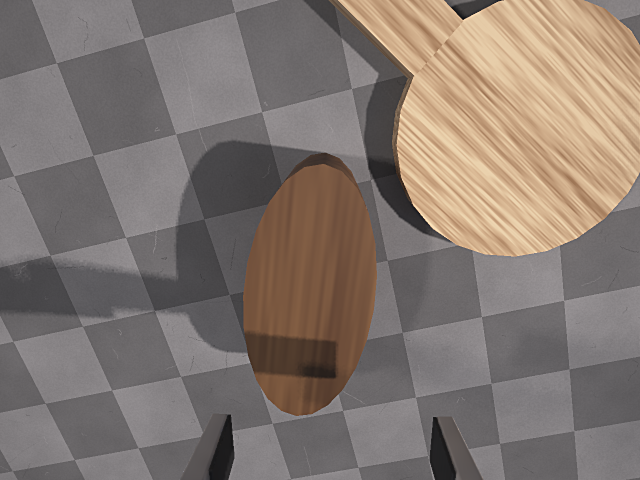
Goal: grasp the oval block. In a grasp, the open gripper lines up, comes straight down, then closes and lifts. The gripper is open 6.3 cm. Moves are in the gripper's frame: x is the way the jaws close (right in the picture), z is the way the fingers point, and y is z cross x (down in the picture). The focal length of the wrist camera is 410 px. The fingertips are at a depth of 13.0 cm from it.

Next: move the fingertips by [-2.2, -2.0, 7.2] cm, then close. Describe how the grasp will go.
A finger hits the oval block on the way in.
